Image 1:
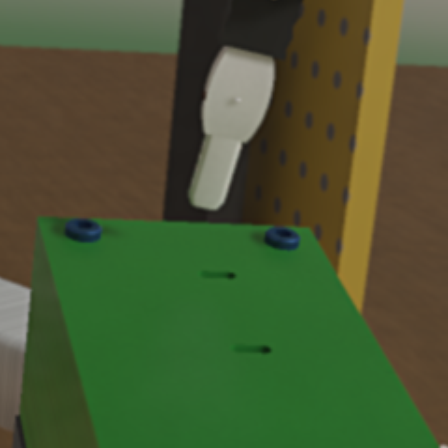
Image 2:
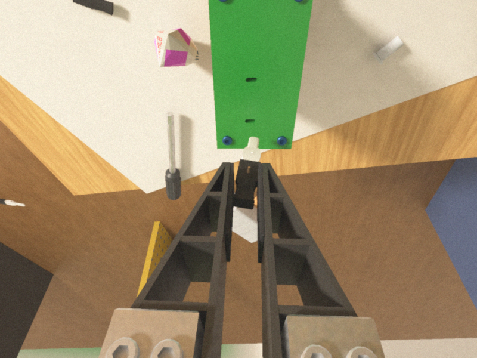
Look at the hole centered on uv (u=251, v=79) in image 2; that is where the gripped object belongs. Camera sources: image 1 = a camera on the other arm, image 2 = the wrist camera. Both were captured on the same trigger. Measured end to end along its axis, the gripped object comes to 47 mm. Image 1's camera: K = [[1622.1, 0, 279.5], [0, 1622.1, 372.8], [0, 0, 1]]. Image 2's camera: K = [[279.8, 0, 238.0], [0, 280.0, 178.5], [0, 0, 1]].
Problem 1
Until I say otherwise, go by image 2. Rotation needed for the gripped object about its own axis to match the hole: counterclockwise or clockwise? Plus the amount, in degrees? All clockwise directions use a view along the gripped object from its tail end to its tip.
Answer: counterclockwise, 6 degrees

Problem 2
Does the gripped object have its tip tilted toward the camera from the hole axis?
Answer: no

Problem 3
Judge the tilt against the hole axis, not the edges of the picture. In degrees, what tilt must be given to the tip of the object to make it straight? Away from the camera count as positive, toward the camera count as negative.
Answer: -5°
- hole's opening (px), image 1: x=251, y=349

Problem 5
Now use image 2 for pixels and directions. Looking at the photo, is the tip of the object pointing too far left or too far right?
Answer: It's pointing too far right.

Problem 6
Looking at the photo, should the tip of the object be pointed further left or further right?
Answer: It should be pointed further left.
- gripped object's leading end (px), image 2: x=254, y=138
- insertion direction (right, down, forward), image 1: [-0.15, 0.87, 0.47]
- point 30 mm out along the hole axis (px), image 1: x=289, y=115

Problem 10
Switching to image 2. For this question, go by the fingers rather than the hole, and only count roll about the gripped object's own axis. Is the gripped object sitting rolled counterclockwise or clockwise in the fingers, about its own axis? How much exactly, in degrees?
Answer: clockwise, 6 degrees
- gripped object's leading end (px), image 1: x=203, y=205
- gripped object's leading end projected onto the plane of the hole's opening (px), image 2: x=253, y=129
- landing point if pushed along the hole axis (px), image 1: x=196, y=258
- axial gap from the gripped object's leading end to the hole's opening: 8 mm
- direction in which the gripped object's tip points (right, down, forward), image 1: [-0.29, 0.82, 0.49]

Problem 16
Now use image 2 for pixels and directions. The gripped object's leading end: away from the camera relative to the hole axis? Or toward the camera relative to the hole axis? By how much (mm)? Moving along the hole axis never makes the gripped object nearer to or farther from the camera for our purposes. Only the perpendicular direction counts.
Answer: away, 25 mm
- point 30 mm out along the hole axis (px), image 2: x=254, y=111
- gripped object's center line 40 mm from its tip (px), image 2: x=245, y=190

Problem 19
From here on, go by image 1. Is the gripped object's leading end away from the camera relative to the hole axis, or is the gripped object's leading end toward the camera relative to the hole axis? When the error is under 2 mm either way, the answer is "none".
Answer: away

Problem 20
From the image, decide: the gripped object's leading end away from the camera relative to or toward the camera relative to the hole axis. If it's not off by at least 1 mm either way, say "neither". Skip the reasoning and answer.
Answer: away
